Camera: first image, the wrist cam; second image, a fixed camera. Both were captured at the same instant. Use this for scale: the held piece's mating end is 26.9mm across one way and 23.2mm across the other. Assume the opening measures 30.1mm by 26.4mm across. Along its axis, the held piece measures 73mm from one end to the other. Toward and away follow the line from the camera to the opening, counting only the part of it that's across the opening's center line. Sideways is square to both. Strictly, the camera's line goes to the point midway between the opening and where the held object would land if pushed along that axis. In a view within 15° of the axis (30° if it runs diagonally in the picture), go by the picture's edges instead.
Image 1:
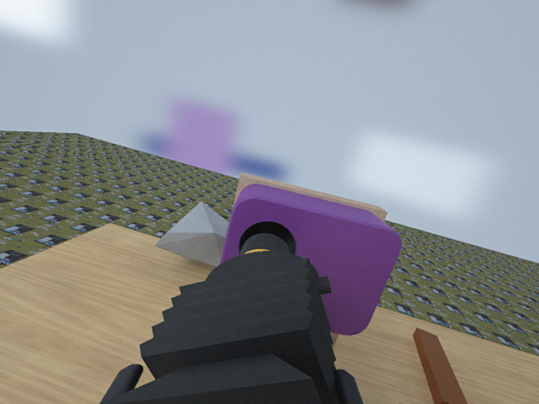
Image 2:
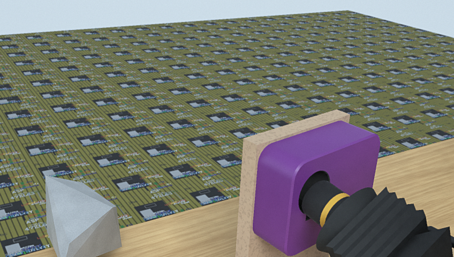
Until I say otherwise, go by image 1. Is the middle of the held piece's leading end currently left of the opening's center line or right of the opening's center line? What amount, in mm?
left, 1 mm
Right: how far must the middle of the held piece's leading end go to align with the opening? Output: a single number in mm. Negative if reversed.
1
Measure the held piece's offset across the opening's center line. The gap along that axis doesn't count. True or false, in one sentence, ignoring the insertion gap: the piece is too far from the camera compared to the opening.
True, it is too far from the camera.
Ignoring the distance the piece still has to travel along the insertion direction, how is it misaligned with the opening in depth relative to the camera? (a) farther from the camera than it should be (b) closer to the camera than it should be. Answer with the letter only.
a
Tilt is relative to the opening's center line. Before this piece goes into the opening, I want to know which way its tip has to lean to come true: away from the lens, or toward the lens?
Away from the lens
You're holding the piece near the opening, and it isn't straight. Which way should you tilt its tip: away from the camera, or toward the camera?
away
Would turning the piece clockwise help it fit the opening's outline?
Yes.
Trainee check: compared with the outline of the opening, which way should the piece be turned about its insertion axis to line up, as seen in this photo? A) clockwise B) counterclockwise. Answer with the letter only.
A
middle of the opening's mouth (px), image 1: (267,248)
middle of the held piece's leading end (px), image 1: (266,254)
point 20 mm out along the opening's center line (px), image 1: (267,271)
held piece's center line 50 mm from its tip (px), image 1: (246,347)
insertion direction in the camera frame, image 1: [0.00, -0.27, 0.96]
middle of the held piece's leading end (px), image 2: (316,197)
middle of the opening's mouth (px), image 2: (314,192)
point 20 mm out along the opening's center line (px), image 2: (342,207)
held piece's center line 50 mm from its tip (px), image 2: (384,247)
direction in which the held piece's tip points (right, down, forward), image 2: [-0.58, -0.42, 0.70]
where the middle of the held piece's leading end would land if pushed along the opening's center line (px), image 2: (314,196)
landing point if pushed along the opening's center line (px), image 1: (266,252)
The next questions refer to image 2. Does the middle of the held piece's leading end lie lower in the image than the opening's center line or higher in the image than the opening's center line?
lower
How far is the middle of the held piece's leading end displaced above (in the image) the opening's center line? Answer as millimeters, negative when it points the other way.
-2
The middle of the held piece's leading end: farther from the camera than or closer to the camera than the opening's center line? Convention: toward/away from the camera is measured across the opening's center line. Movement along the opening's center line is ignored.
farther
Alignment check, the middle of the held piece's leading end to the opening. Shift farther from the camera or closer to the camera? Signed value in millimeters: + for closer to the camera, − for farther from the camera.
1
